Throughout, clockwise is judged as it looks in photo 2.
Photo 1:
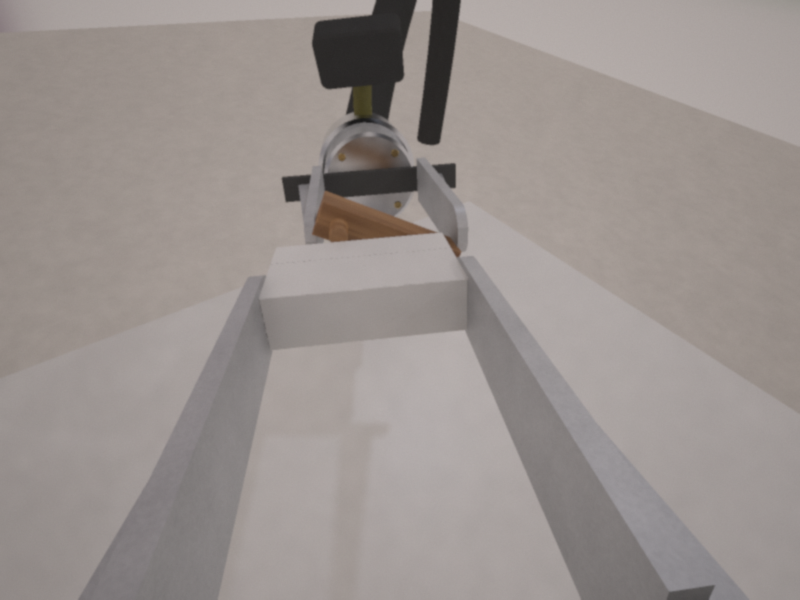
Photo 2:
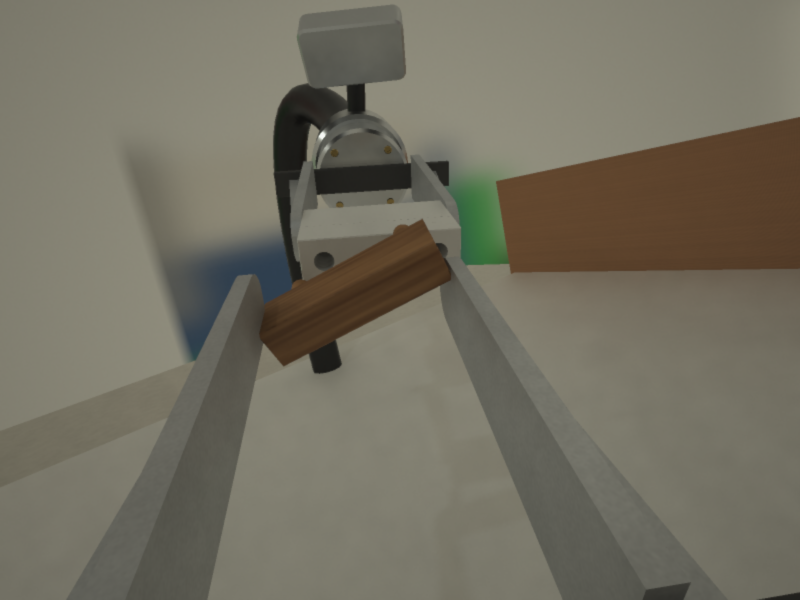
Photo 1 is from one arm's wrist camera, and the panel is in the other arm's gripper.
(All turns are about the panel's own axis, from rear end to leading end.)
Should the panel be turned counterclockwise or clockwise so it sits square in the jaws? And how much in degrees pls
25° clockwise
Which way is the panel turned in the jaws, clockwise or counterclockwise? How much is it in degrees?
25° counterclockwise
